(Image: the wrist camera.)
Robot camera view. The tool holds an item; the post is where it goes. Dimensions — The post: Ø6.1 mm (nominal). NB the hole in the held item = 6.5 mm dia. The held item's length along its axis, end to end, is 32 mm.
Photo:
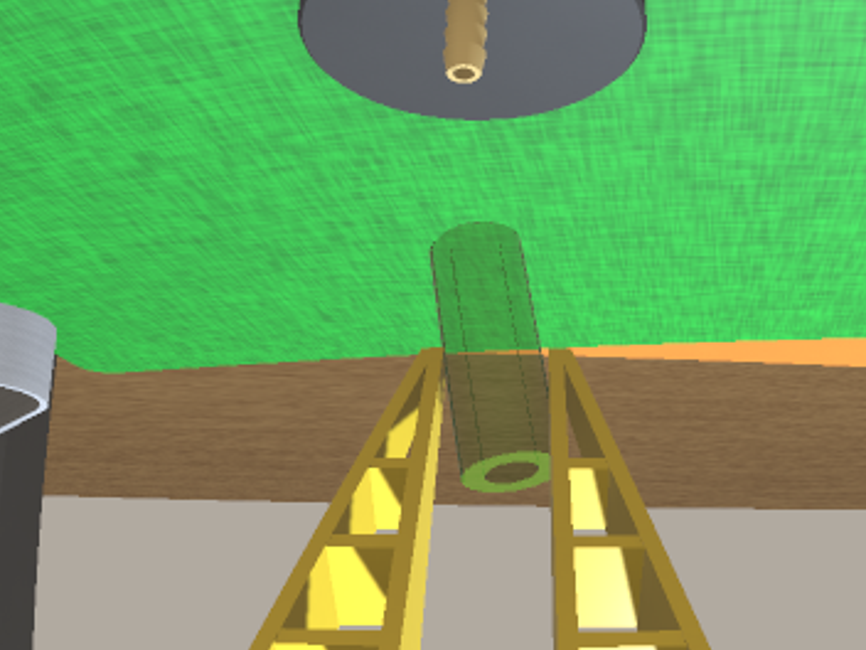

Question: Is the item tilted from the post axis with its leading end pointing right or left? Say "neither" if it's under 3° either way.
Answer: Left

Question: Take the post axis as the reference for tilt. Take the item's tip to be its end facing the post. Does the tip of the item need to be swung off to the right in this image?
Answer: Yes.

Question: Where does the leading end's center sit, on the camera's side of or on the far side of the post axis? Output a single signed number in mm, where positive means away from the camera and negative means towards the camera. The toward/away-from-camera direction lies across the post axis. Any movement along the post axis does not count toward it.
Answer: 0.5

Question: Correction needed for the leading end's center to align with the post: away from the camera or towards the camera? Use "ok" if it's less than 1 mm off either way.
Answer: ok

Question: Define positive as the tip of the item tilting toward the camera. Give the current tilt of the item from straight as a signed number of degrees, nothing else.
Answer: -10

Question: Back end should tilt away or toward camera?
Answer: away

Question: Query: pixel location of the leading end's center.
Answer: [475, 247]

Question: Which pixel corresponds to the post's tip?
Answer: [463, 73]

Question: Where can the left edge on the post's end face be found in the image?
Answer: [446, 73]

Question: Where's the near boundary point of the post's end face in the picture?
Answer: [464, 64]

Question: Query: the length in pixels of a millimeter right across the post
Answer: 7.2

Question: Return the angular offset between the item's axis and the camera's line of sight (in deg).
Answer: 56

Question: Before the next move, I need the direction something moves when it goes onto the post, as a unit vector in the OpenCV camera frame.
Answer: [-0.01, -0.98, 0.22]

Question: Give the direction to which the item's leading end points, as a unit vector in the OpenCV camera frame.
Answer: [-0.17, -0.91, 0.37]

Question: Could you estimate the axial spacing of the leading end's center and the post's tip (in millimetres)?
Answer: 26.3

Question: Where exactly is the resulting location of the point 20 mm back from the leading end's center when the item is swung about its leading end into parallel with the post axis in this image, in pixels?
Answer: [471, 396]

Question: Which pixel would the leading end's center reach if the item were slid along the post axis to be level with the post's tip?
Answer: [480, 76]
